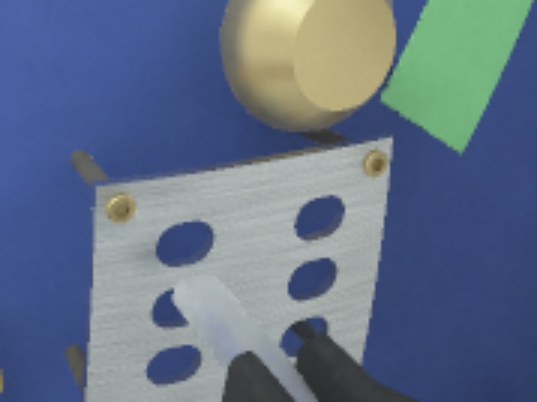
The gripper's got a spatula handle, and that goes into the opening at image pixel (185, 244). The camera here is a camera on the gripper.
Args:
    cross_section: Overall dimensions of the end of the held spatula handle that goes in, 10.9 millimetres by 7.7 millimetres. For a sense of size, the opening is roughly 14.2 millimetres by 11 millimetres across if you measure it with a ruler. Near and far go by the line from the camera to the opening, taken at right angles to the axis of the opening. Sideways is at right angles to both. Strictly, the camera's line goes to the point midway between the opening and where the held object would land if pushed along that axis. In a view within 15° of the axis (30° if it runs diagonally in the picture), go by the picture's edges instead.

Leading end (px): (189, 284)
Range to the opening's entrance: 19.7 cm
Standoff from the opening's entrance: 8.2 mm
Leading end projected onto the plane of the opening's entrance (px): (176, 268)
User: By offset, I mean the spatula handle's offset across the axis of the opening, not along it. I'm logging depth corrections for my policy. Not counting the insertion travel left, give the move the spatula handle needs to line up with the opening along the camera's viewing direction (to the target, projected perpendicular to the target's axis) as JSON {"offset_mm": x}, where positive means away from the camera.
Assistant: {"offset_mm": -3.6}
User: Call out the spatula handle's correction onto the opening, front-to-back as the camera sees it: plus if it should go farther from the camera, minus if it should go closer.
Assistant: -3.6 mm
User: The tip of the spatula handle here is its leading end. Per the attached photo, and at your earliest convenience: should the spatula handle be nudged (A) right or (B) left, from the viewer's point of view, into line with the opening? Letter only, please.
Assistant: A
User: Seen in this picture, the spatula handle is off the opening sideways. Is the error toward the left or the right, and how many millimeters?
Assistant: Toward the left, 5.0 mm
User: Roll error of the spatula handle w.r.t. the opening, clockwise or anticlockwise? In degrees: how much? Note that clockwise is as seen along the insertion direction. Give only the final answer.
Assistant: Anticlockwise, 3 degrees
